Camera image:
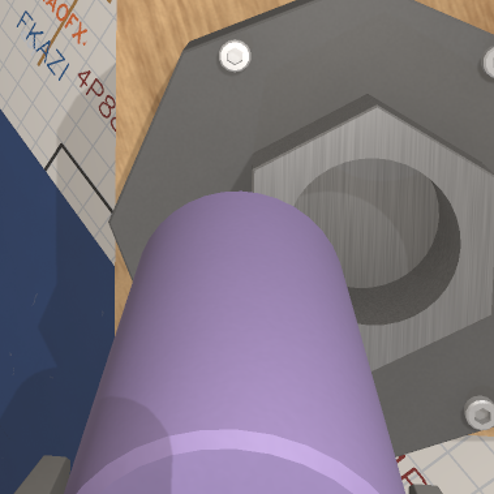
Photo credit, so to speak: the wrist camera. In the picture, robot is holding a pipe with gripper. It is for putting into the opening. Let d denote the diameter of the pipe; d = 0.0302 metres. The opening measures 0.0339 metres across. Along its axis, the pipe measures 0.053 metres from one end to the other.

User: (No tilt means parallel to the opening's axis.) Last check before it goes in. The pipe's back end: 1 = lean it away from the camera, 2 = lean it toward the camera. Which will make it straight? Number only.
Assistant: 2
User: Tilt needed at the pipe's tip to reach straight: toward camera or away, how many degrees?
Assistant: Away, 2°
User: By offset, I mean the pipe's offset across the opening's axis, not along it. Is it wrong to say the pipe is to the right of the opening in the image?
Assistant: Yes
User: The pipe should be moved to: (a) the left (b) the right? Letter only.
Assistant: b
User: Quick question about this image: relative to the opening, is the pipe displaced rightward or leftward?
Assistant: It's displaced leftward.
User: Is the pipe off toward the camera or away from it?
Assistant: toward
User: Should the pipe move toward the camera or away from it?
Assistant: away
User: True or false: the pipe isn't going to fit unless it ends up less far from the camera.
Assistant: False
